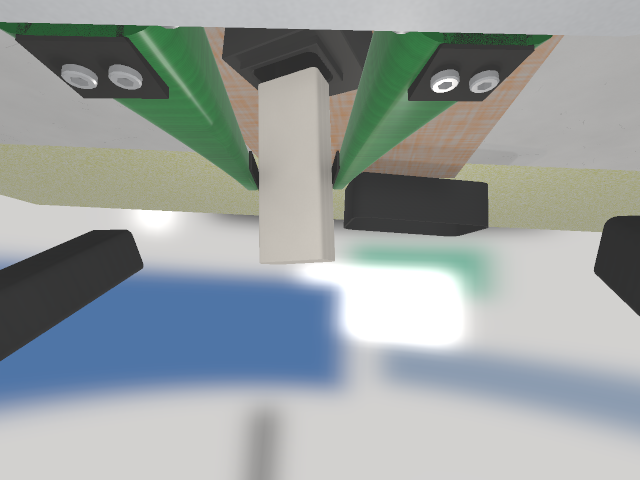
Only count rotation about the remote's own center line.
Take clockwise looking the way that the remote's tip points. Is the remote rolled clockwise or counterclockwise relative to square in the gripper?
Counterclockwise

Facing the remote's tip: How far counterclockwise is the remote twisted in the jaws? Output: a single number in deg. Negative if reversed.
-27

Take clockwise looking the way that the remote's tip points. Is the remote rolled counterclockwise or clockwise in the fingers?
Counterclockwise
